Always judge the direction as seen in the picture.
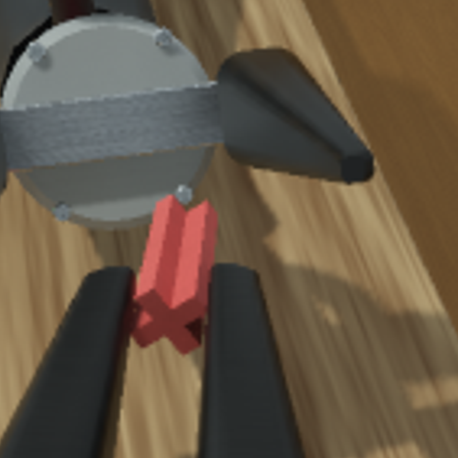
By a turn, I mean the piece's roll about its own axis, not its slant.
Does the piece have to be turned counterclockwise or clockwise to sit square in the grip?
clockwise
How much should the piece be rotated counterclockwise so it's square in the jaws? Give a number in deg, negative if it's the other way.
-31
